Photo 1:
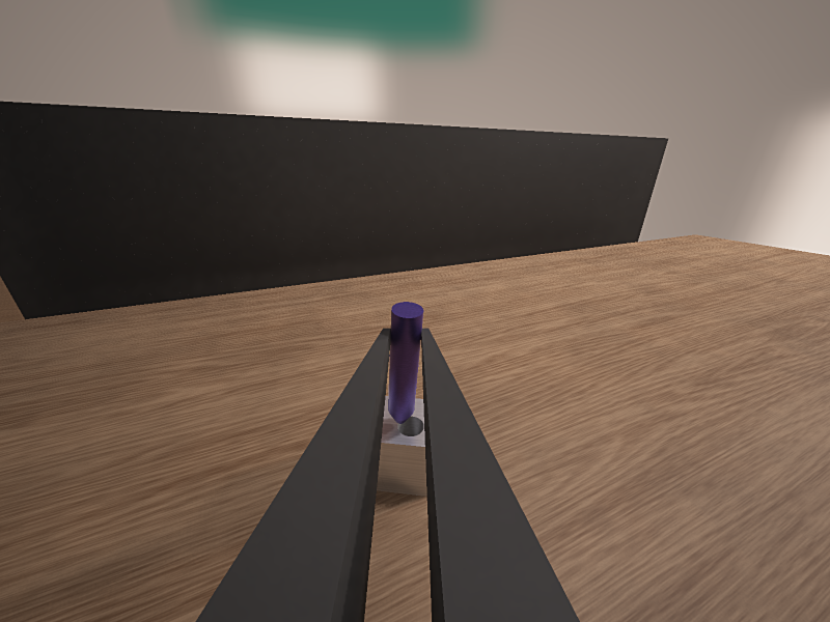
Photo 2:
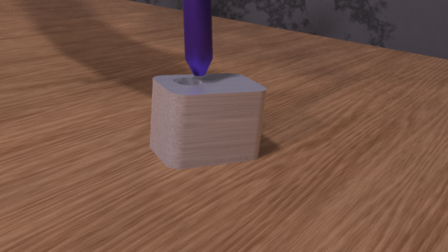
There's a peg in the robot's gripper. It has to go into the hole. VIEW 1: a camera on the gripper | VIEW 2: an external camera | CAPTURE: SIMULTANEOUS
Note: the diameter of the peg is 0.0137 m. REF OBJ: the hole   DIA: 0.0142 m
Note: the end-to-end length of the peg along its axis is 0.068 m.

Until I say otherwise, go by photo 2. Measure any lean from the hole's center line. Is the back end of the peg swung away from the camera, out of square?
Yes
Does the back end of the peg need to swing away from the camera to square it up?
No
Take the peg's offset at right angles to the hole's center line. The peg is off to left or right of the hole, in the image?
Right
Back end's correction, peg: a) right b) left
a
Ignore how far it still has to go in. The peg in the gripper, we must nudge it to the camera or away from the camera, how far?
To the camera, 1.7 mm.
